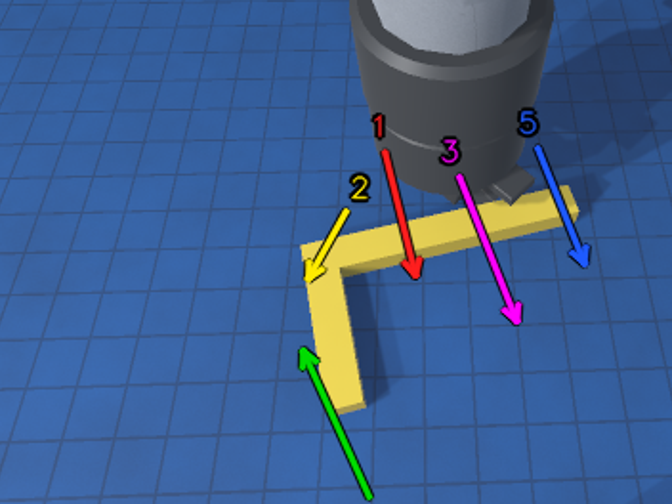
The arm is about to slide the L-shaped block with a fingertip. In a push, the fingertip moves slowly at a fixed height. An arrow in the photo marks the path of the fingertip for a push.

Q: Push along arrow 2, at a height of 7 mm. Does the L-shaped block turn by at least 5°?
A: Yes
